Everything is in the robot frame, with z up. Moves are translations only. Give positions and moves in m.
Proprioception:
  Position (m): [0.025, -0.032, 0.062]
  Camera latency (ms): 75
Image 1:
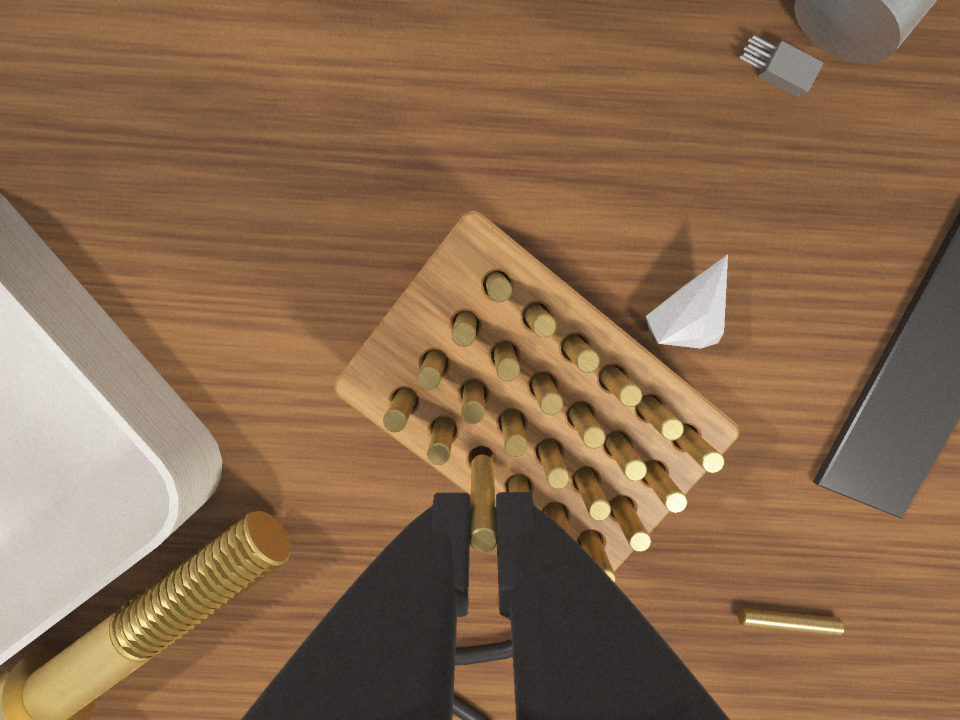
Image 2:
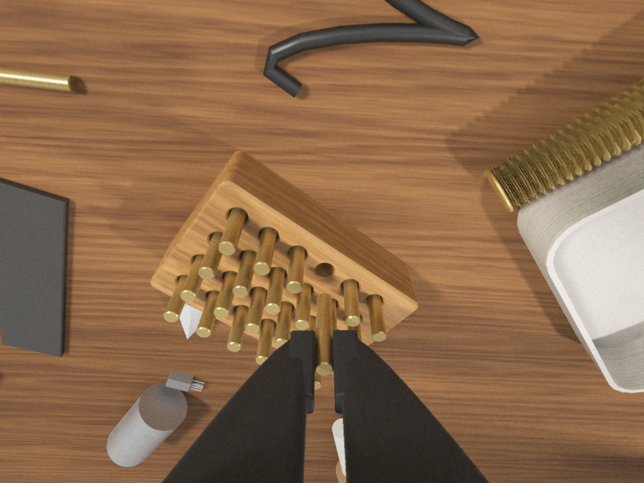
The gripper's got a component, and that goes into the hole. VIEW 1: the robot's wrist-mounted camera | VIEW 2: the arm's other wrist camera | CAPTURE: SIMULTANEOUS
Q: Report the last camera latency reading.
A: 75 ms
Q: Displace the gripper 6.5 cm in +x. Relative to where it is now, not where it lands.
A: [0.065, 0.000, 0.000]
